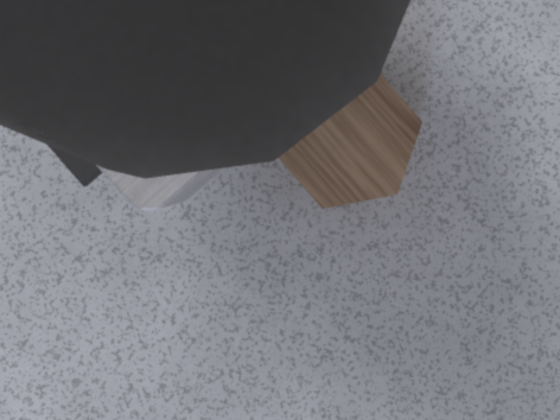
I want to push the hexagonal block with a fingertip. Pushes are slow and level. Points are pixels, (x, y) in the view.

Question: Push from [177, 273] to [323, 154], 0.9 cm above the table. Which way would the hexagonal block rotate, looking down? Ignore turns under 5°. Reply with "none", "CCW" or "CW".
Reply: none
